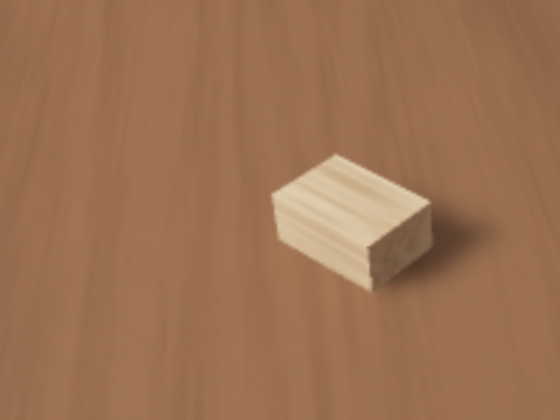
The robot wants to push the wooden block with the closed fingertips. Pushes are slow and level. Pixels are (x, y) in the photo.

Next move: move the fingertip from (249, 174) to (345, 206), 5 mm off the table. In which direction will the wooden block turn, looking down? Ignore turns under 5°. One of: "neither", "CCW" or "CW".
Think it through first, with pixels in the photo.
In the photo, it goes mostly right.
The center of mass is at (353, 220). Projected to the push's height, it's at (354, 227).
The push's line passes above the center of mass.
Pushing right, above the center of mass, turns it clockwise.
Answer: CW
